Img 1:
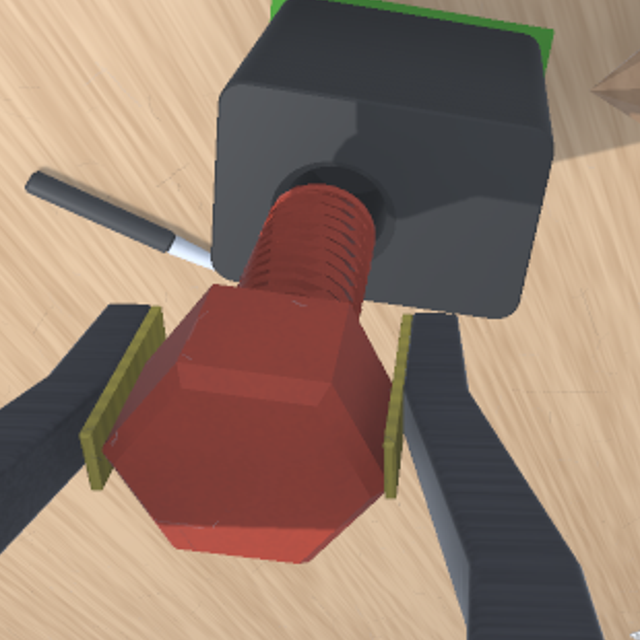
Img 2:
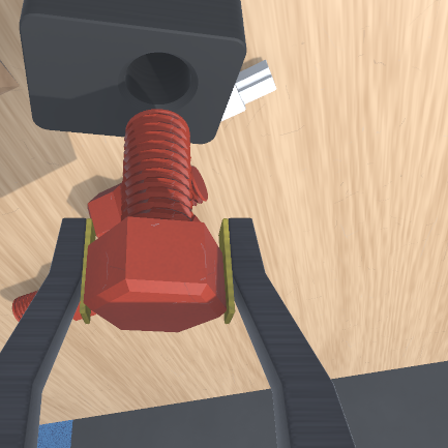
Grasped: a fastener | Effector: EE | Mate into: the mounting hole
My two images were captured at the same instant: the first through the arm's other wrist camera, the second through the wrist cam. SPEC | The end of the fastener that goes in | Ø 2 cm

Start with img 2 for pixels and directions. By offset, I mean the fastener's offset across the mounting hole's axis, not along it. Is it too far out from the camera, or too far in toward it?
Too far out from the camera, 5.4 mm.
